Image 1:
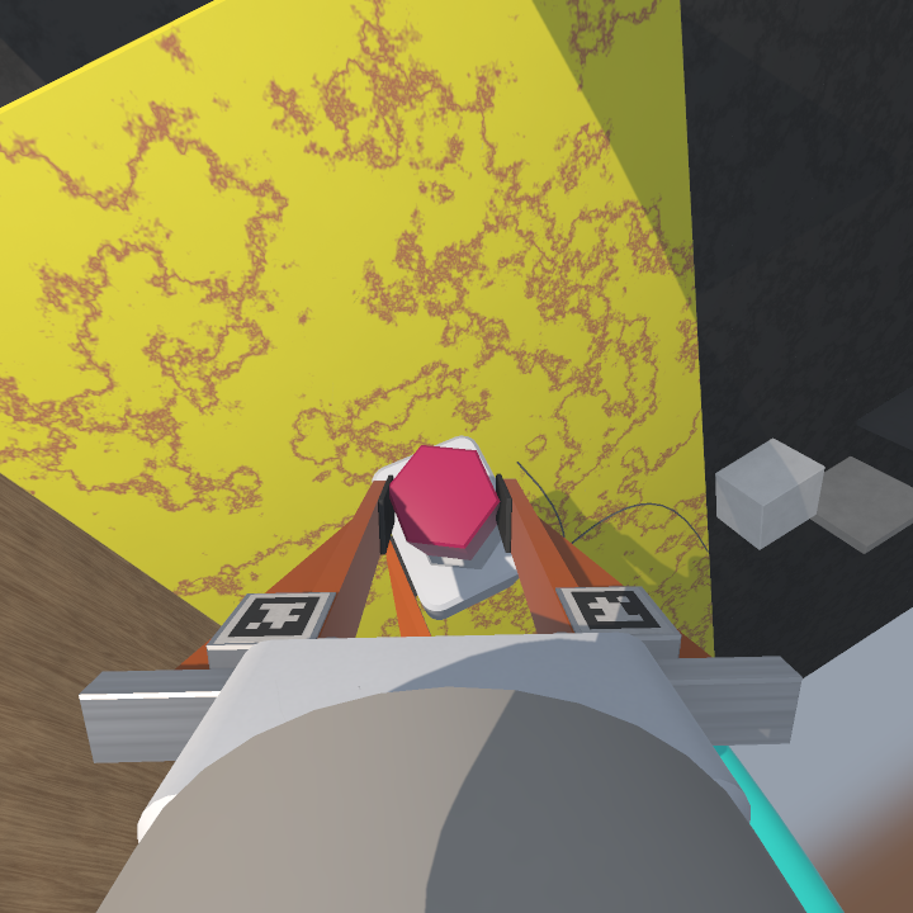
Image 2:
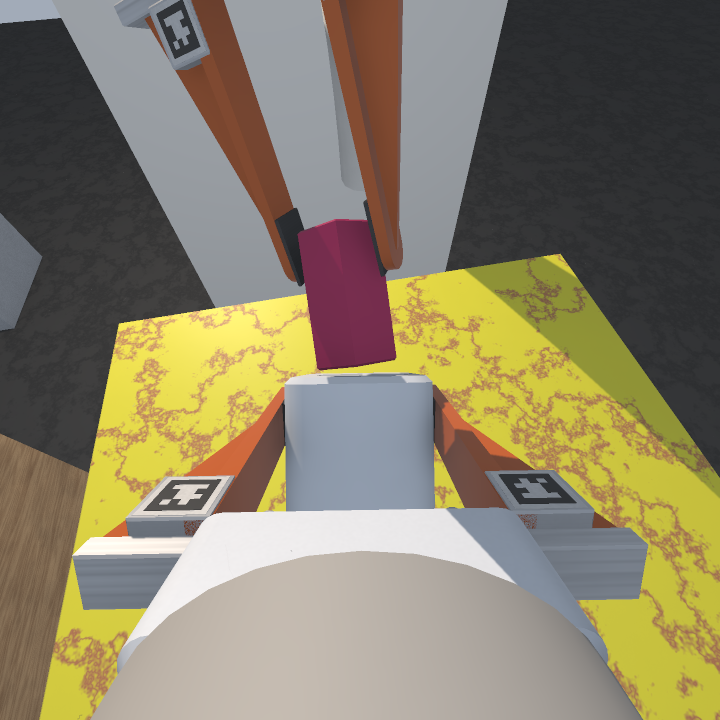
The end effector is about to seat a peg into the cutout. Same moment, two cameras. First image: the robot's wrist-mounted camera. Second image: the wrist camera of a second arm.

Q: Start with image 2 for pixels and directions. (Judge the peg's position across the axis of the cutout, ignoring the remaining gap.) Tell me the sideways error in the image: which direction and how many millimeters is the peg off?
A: Left, 2.1 mm
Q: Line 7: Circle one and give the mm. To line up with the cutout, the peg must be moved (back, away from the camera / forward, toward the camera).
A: Forward, toward the camera, 1.6 mm
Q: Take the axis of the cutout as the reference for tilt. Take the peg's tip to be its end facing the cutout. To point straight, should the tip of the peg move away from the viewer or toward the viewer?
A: toward
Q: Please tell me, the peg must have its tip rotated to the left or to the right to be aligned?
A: To the left.
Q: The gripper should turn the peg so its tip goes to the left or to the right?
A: So the tip goes to the left.
